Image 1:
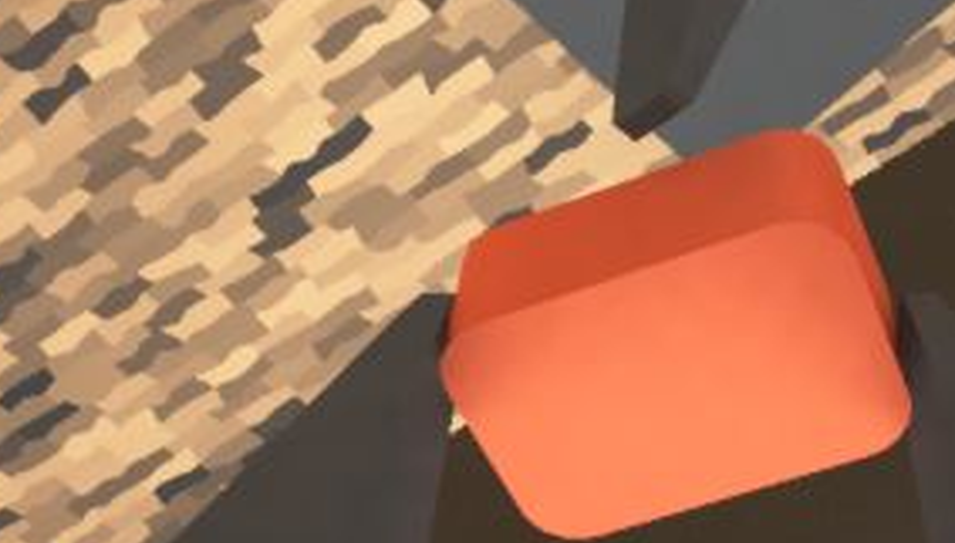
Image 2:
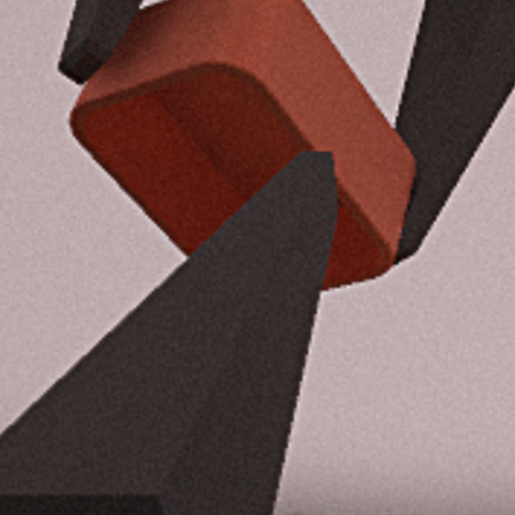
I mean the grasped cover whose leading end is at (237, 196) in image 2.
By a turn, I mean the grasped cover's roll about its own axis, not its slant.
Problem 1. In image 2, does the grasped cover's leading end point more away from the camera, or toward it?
toward
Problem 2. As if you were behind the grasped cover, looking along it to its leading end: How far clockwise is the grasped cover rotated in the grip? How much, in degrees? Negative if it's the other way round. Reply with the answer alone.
-22
